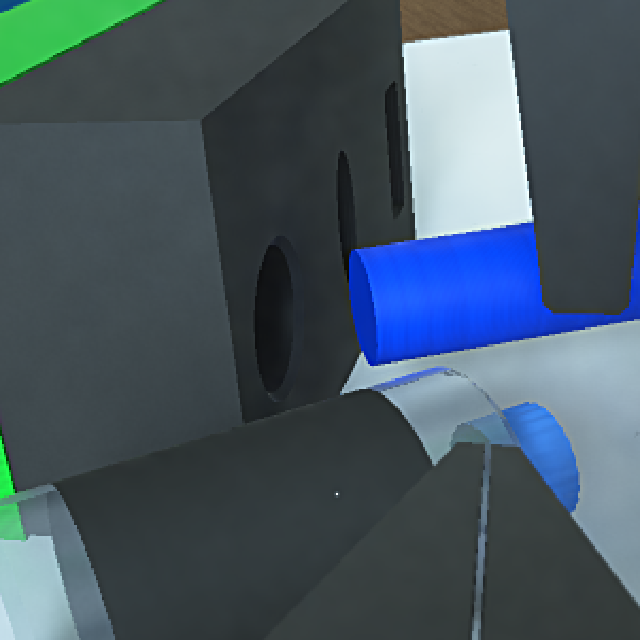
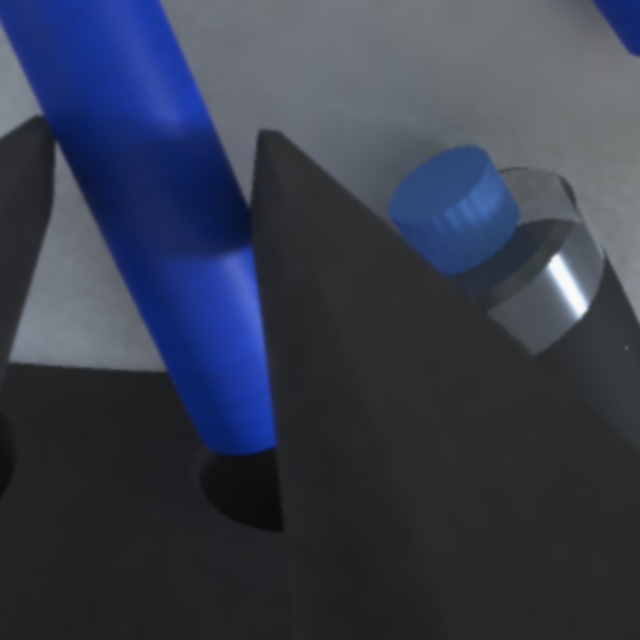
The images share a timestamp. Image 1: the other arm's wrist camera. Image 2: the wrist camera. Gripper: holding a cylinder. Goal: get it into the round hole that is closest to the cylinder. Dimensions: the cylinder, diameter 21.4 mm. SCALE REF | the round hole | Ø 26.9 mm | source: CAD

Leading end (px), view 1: [362, 308]
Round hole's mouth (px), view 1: [281, 319]
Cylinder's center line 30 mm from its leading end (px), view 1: [518, 282]
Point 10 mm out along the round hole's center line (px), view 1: [334, 320]
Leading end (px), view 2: [260, 409]
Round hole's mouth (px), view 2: [279, 475]
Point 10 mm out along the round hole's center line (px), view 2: [287, 428]
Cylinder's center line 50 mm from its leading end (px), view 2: [139, 140]
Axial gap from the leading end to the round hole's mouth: 14 mm
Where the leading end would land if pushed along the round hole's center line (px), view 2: [249, 475]
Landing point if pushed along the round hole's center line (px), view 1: [288, 307]

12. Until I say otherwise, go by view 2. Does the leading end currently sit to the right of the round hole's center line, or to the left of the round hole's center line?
Left

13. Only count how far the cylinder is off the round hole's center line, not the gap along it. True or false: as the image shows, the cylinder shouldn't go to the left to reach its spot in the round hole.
True

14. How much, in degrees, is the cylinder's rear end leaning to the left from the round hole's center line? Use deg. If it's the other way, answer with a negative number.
26

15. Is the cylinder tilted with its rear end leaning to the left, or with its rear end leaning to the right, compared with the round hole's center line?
Left
